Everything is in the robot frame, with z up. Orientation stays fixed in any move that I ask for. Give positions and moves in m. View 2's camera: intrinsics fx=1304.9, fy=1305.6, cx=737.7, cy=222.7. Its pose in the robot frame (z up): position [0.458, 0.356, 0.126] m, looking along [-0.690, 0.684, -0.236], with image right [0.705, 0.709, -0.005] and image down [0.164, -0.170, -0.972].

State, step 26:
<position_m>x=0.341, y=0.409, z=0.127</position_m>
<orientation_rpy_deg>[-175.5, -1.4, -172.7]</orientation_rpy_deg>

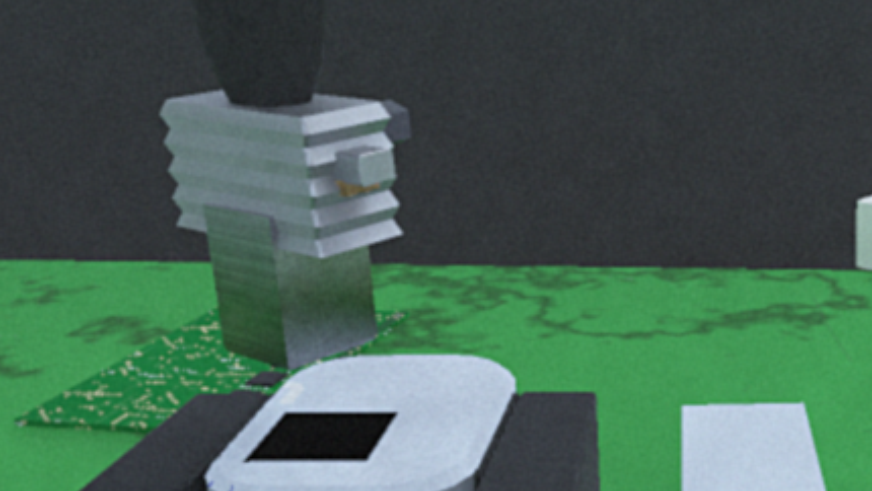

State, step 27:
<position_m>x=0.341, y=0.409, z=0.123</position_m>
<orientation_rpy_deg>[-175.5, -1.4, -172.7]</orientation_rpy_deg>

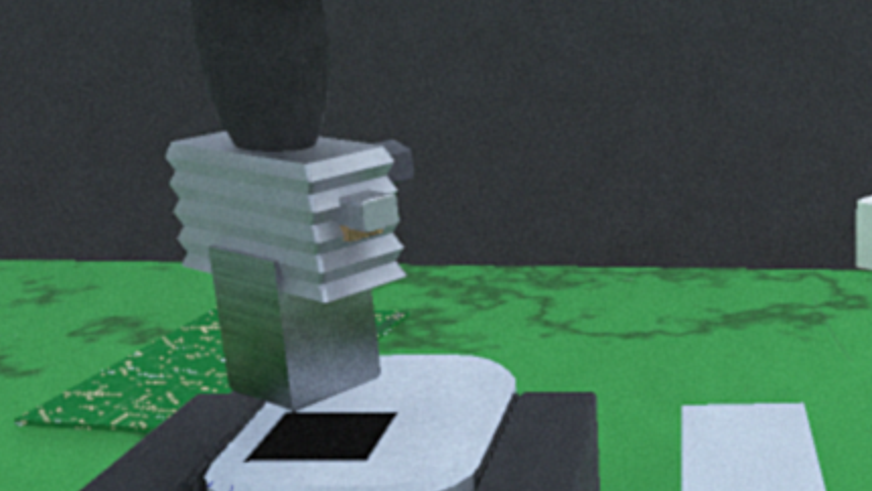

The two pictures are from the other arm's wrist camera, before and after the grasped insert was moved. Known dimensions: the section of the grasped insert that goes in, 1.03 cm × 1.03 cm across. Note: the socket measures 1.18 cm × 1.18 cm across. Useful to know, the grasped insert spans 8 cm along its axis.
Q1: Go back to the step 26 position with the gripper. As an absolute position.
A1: x=0.341, y=0.409, z=0.127
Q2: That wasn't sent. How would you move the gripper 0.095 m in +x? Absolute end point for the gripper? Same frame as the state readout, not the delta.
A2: x=0.436, y=0.409, z=0.123
